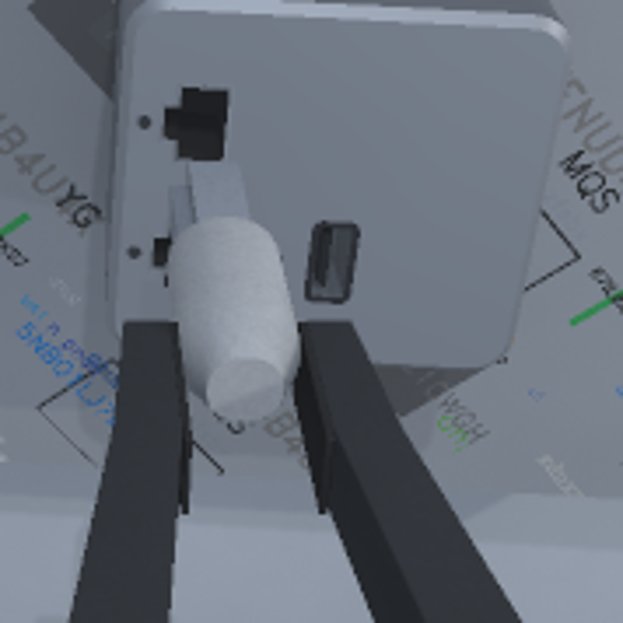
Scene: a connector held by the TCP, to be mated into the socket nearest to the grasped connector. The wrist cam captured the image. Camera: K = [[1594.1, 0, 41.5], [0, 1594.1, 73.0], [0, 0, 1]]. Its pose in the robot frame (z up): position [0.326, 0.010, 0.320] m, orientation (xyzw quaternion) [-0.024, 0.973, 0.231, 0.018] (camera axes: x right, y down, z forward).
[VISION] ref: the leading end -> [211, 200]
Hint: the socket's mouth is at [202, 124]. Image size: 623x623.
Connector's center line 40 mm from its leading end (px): [245, 388]
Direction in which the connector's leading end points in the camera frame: [0.00, -0.45, 0.89]
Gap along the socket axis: 22.9 mm
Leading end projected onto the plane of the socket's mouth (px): [203, 118]
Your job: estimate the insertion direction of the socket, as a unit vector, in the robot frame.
[0.00, 0.00, -1.00]
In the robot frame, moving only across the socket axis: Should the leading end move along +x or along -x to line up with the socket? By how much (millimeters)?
0.0 mm
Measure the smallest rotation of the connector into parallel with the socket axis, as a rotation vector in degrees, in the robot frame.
[0, 3, 0]
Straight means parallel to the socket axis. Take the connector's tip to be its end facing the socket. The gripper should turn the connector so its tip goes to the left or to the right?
So the tip goes to the right.
